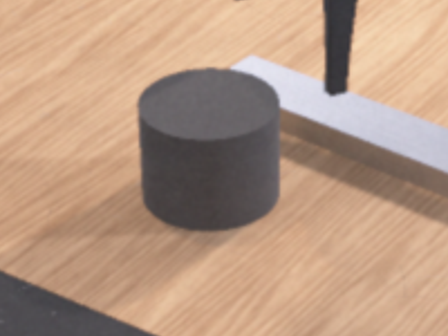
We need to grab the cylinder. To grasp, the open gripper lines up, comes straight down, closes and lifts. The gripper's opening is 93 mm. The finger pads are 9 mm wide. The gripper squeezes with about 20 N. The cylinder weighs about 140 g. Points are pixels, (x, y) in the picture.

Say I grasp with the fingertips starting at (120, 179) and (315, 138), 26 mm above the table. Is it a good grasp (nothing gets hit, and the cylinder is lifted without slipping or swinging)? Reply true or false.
true
